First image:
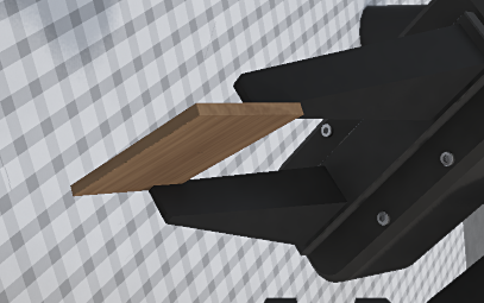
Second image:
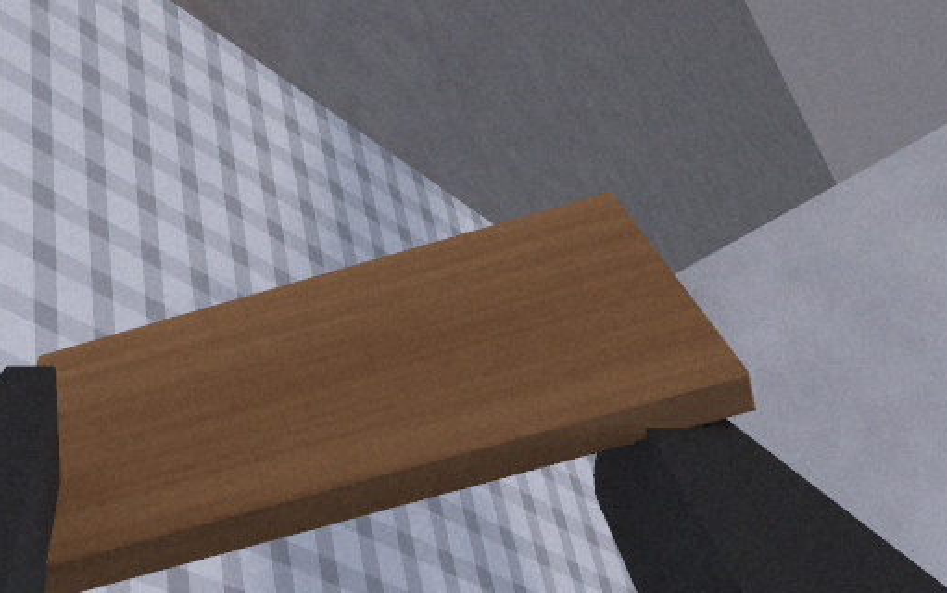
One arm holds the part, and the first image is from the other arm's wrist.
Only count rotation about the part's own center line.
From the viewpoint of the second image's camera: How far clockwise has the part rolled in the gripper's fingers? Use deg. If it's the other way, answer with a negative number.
-17
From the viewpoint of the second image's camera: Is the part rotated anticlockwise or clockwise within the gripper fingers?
Anticlockwise
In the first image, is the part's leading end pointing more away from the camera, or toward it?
Toward
